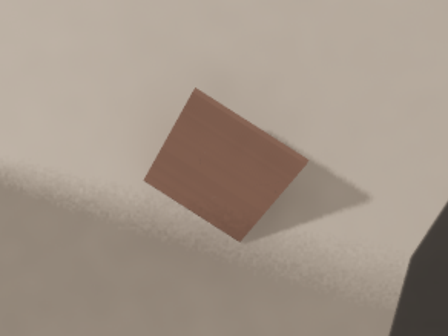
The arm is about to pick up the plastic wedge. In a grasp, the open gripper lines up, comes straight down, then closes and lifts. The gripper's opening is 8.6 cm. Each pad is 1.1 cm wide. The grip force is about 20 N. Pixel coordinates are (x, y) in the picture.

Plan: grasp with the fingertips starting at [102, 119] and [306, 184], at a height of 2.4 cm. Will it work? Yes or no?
Yes
